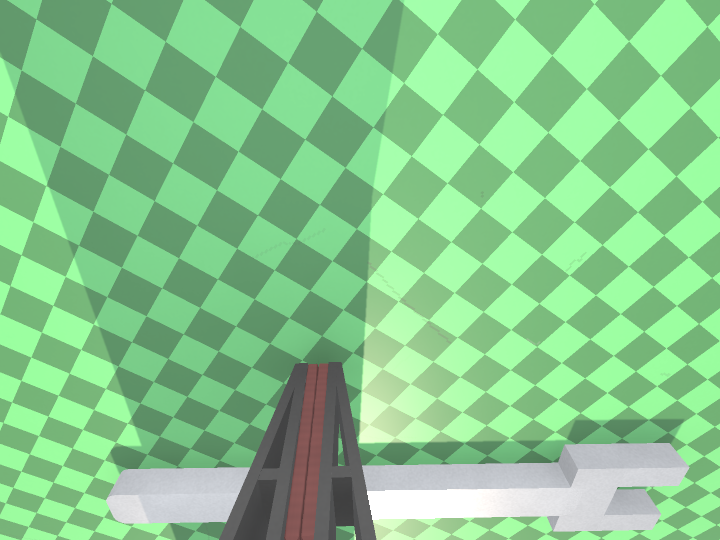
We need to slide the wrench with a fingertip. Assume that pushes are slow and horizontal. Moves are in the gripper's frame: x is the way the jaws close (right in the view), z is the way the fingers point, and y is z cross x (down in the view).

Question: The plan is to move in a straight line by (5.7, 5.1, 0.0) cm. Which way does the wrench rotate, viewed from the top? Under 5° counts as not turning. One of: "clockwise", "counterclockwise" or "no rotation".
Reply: clockwise

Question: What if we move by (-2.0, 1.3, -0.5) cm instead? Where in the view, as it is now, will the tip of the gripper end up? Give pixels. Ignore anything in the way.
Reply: (242, 438)

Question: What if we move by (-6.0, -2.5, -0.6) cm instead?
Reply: (11, 317)

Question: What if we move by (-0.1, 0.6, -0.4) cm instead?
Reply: (317, 409)

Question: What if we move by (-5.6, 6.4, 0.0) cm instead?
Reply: (160, 537)
